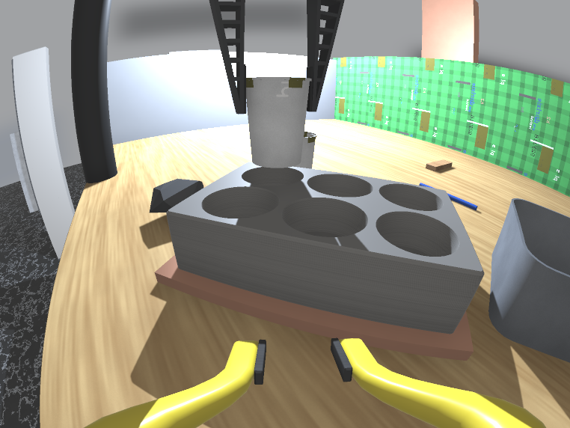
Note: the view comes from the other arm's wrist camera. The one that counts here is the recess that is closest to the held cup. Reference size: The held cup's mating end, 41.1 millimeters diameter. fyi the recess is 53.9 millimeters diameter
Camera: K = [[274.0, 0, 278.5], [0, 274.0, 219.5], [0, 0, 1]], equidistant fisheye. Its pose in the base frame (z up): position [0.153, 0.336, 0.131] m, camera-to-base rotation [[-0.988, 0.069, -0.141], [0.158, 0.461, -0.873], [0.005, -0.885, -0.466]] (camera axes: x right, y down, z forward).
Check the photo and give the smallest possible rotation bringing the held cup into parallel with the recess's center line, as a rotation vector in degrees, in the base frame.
[1, 0, 0]
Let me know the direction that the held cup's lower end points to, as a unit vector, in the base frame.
[0.00, -0.01, -1.00]
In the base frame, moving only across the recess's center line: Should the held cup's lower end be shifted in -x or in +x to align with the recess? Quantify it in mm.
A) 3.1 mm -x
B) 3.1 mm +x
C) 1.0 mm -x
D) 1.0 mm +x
B
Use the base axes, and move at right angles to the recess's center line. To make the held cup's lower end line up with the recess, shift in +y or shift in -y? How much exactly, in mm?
Hard to tell from this view: probably between 11.0 mm -y and 1.0 mm +y. A closer look or another angle would help.
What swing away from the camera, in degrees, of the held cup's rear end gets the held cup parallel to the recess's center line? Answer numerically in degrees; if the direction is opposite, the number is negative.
+1
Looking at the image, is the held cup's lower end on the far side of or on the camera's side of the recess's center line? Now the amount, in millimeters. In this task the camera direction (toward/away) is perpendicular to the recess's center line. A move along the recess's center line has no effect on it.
Can't tell exactly from this view: somewhere between 3.0 mm to the camera's side and 9.0 mm to the far side. I'd look again from closer, or from another side.
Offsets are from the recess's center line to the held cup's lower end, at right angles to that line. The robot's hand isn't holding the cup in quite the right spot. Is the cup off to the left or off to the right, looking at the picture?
It's off to the right.
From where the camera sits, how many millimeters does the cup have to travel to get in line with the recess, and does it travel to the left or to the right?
3.3 mm, to the left
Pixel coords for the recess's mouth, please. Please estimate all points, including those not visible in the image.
(272, 175)
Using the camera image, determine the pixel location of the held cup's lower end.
(276, 160)
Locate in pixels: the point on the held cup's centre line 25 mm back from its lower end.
(276, 131)
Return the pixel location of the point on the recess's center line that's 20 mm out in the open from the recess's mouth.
(272, 152)
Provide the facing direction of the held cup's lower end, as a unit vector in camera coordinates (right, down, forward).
[-0.01, 0.88, 0.48]
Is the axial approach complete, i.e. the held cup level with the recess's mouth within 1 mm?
No
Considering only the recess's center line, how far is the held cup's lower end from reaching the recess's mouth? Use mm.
13.1 mm
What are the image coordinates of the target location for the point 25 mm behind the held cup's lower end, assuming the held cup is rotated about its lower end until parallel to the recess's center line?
(276, 131)
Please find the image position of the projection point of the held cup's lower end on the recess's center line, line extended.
(272, 160)
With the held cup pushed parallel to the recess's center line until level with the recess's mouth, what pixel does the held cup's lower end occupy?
(276, 175)
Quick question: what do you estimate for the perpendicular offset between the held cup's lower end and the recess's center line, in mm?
3.5
